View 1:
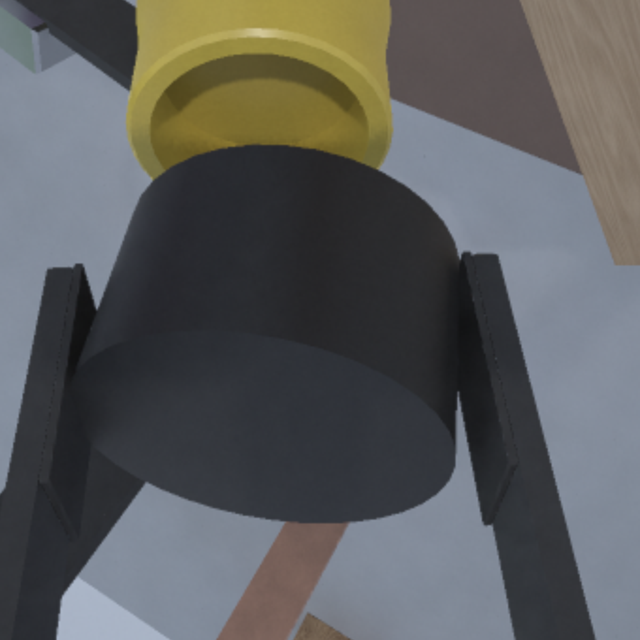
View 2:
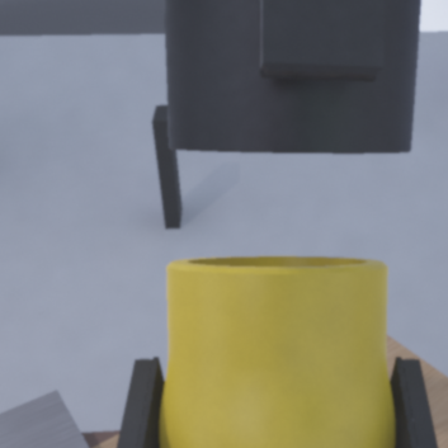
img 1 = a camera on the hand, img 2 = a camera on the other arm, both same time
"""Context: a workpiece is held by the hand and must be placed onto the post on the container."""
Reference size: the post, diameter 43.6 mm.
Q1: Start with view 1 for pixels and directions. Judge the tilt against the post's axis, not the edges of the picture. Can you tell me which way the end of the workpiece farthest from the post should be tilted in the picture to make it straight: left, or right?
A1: Right

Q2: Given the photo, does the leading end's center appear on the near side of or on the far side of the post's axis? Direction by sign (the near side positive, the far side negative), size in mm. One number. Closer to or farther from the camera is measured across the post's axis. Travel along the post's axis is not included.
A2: -3

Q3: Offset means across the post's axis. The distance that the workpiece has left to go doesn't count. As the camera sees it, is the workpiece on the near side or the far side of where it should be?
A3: the far side
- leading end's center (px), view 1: x=292, y=261
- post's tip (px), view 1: x=259, y=138
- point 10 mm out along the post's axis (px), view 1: x=258, y=184
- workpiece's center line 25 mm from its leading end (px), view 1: x=263, y=414
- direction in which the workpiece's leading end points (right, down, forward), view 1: [0.15, -0.71, 0.68]
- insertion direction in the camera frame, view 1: [0.00, -0.73, 0.69]
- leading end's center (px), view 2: x=289, y=150
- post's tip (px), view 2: x=277, y=260
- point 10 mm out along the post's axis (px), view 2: x=277, y=210
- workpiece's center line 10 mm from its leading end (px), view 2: x=290, y=98
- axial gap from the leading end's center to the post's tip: 22 mm
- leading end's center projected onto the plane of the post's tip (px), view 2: x=289, y=259
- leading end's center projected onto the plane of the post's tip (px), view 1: x=292, y=152

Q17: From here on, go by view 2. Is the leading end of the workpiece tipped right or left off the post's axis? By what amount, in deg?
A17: left, 1°
